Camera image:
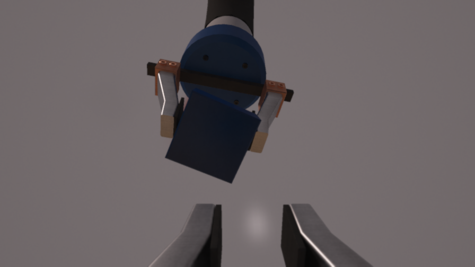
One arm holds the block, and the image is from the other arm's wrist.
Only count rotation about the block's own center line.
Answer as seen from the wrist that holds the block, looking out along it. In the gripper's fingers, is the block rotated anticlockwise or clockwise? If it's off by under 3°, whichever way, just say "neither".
anticlockwise
